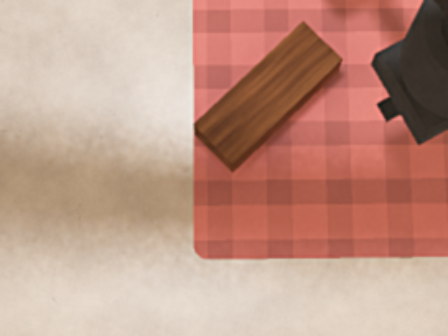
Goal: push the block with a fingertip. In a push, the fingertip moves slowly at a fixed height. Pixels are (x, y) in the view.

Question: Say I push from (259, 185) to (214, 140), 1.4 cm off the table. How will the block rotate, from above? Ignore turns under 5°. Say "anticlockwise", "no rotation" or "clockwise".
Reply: clockwise
